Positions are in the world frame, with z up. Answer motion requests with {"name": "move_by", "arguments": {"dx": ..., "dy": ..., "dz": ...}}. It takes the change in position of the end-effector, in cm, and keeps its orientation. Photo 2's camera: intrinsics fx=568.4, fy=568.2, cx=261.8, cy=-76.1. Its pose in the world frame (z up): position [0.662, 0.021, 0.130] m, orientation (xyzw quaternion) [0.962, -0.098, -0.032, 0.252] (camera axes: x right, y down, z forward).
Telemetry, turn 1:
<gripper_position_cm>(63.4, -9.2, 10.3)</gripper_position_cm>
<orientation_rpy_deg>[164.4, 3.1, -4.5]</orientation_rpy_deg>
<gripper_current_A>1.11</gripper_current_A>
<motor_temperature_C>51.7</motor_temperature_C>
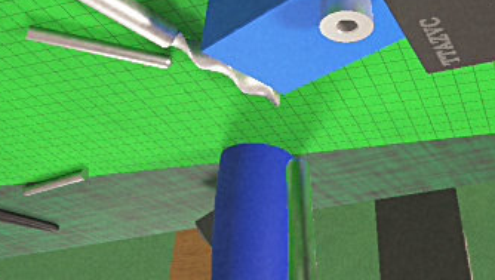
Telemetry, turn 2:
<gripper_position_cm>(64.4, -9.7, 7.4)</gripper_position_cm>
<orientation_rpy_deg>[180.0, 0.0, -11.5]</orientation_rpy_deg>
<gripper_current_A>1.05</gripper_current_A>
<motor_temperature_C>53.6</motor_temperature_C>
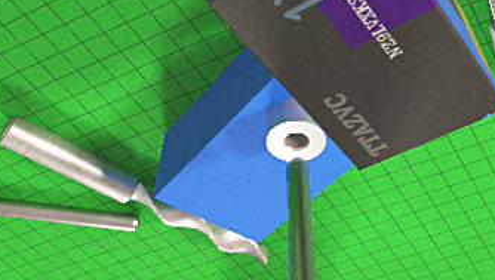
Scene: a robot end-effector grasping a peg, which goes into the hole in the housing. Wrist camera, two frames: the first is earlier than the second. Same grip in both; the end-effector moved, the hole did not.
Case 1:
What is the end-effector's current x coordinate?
64.4
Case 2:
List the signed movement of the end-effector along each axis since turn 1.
(1.0, -0.5, -2.9)
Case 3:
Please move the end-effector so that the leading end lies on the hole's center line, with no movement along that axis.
{"name": "move_by", "arguments": {"dx": 0.0, "dy": 0.0, "dz": 0.0}}
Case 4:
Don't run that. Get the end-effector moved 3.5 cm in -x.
{"name": "move_by", "arguments": {"dx": -3.5, "dy": 0.0, "dz": 0.0}}
